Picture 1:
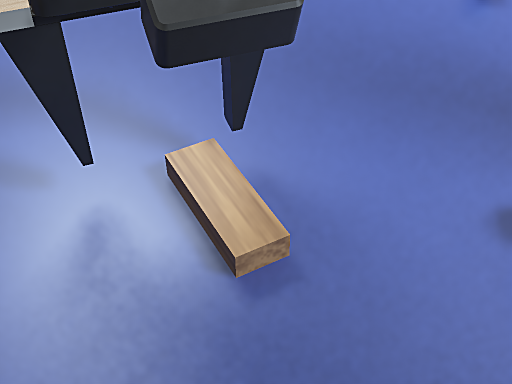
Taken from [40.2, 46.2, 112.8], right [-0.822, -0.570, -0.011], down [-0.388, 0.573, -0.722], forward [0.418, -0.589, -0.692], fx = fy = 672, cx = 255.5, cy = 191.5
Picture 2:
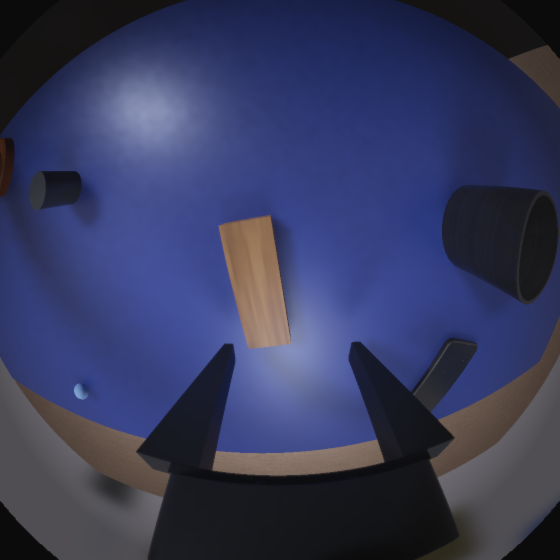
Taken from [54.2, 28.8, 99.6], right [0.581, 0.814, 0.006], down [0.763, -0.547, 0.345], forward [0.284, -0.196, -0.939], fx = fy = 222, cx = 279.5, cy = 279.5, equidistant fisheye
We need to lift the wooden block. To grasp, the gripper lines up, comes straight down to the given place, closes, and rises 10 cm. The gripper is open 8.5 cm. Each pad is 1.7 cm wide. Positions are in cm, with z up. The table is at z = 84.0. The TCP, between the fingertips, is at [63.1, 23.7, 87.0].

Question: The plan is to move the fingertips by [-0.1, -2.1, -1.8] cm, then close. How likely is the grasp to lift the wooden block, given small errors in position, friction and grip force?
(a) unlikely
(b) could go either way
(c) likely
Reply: b
